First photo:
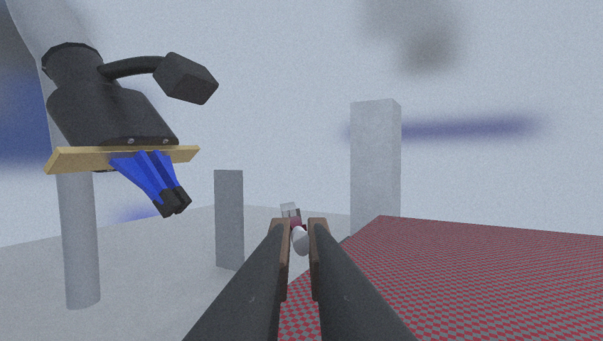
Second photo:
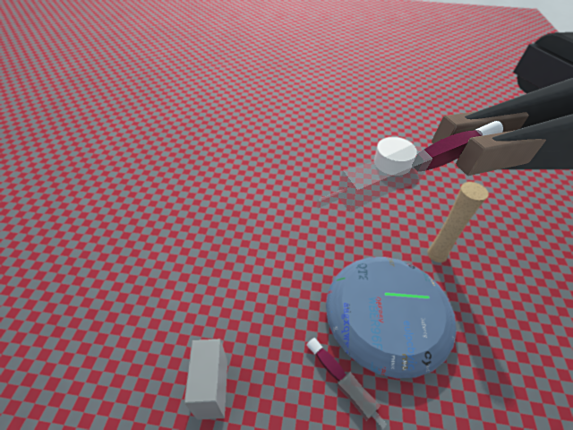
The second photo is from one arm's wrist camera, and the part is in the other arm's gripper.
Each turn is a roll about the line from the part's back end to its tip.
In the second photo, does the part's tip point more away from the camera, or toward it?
Toward
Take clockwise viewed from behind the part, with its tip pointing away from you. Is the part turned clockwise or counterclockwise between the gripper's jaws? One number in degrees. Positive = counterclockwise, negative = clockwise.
+10
